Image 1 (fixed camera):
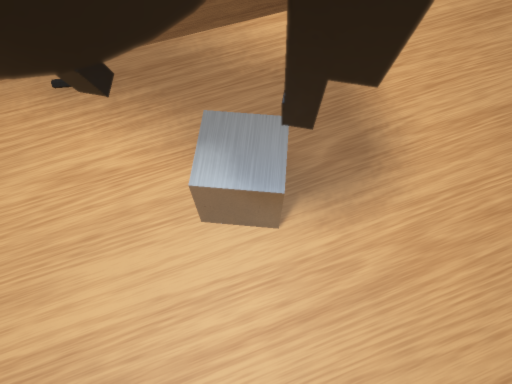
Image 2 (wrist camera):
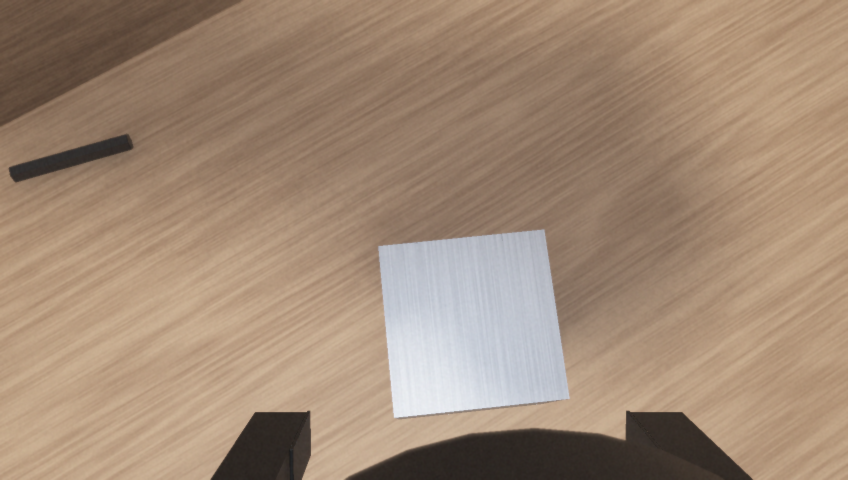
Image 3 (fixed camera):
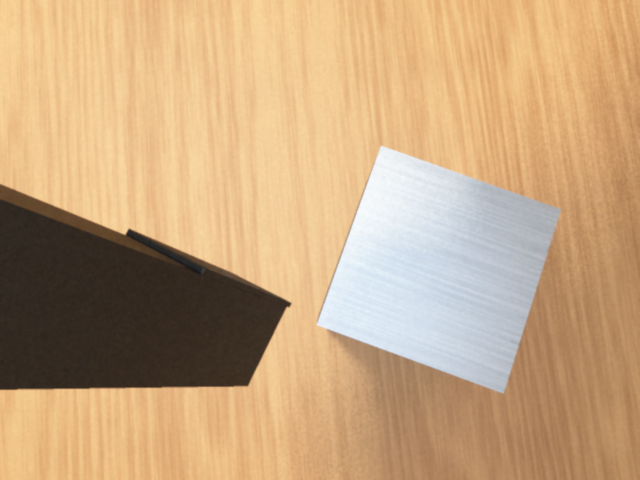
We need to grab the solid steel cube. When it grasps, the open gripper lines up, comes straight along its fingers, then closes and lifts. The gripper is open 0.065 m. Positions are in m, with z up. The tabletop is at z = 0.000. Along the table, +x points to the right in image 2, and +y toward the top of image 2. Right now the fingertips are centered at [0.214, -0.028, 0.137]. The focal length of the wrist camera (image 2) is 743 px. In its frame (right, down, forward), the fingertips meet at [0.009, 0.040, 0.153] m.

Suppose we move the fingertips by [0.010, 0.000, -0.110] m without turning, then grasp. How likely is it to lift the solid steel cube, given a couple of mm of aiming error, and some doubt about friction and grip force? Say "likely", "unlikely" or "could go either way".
unlikely

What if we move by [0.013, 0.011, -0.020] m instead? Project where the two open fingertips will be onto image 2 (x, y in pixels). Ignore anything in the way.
[380, 384] and [655, 384]

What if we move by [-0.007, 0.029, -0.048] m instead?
[314, 324] and [548, 324]

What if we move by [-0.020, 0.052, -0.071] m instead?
[287, 261] and [492, 261]

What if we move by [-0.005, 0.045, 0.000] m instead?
[296, 221] and [589, 221]

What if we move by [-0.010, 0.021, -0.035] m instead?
[295, 348] and [545, 348]

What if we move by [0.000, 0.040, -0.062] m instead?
[345, 294] and [561, 294]
